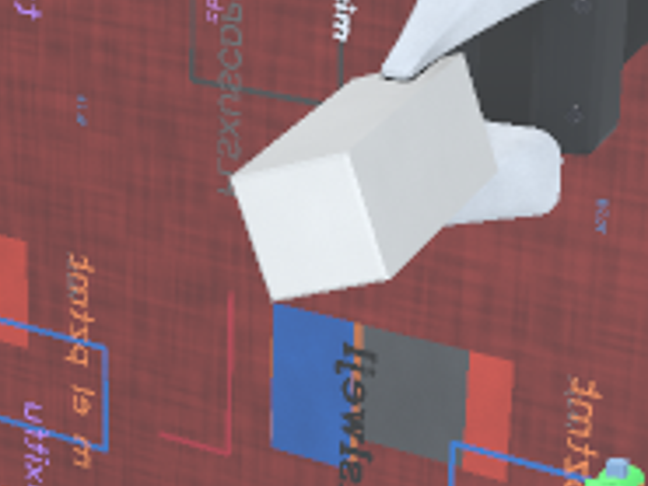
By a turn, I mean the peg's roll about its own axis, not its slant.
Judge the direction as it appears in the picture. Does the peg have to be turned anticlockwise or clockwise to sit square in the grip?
Clockwise
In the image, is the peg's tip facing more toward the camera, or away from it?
Toward
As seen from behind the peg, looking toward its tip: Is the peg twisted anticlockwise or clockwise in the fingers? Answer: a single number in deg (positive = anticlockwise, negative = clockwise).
-20
